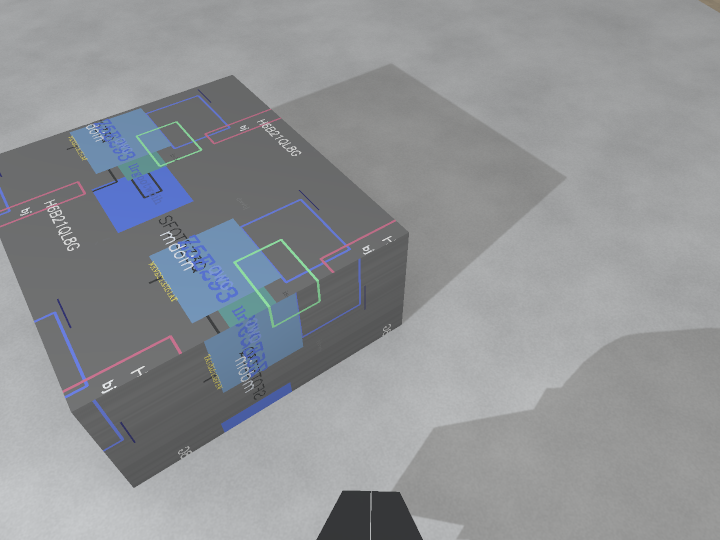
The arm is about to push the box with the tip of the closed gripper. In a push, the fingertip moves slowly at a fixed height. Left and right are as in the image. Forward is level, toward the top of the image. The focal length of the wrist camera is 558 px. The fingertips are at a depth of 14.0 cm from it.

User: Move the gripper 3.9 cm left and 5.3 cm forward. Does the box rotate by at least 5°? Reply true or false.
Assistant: false

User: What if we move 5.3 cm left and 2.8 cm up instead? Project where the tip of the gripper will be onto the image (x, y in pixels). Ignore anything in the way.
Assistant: [126, 467]

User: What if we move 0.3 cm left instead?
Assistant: [359, 511]
